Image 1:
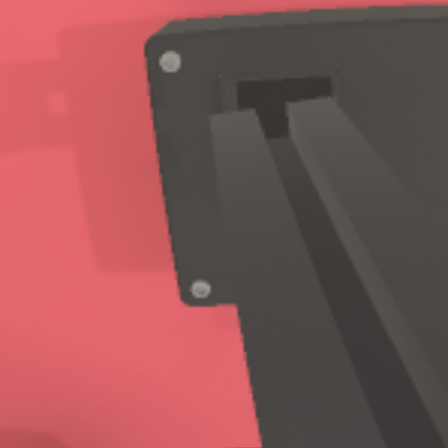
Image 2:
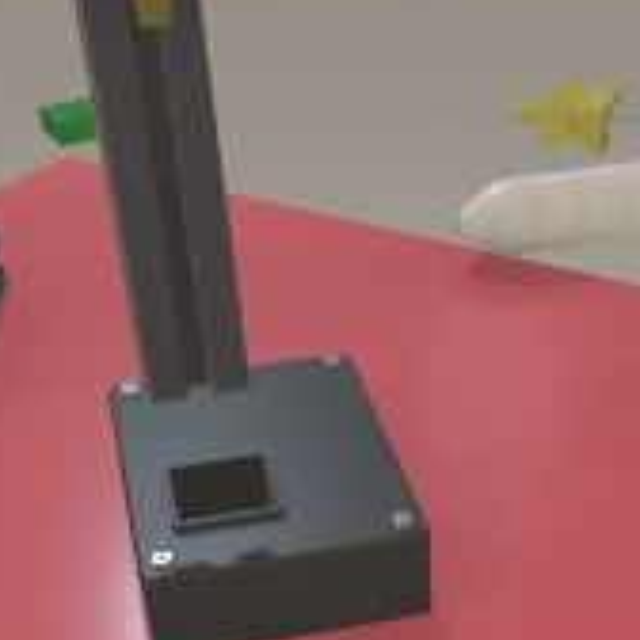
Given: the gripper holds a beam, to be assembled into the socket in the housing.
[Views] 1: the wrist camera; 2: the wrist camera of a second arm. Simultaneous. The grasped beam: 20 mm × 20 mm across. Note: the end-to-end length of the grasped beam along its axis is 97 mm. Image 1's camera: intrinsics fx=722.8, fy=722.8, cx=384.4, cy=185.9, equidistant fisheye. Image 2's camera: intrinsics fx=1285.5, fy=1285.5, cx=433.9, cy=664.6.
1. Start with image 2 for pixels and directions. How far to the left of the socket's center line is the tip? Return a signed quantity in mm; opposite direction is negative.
3

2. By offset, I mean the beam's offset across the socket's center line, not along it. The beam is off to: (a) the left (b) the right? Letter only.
a

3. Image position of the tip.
(193, 379)

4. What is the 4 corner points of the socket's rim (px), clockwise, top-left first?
(167, 468), (261, 453), (278, 505), (178, 522)

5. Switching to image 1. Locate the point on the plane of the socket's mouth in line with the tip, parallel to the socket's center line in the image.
(282, 119)

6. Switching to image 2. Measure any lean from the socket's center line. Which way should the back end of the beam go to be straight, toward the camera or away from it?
Toward the camera, by 9°.

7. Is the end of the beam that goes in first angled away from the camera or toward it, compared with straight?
toward

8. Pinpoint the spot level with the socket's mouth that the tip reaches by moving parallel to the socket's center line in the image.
(210, 488)

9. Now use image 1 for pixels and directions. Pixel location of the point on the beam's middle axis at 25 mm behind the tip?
(301, 224)

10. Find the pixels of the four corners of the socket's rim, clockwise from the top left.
(225, 82), (333, 75), (338, 177), (235, 184)

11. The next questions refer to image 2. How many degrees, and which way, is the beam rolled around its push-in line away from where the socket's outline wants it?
3° counterclockwise.

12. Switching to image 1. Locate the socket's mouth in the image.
(282, 131)

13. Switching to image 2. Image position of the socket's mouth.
(221, 486)

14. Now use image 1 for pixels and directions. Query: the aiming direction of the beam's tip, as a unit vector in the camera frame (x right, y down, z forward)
[-0.26, -0.35, 0.90]

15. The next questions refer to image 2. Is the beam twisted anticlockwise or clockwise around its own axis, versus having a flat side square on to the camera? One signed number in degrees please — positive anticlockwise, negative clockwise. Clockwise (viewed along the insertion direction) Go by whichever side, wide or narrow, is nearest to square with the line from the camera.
6

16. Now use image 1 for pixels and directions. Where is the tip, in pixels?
(278, 163)

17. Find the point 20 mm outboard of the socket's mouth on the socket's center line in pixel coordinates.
(279, 164)

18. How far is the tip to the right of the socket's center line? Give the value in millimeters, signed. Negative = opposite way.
0
